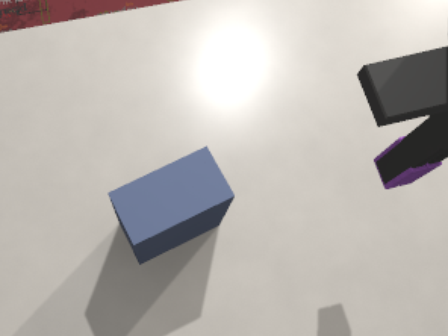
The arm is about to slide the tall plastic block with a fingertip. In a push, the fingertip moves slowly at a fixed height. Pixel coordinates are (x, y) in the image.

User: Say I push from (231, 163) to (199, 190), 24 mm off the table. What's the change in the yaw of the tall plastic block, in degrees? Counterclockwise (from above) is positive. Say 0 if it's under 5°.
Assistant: 0
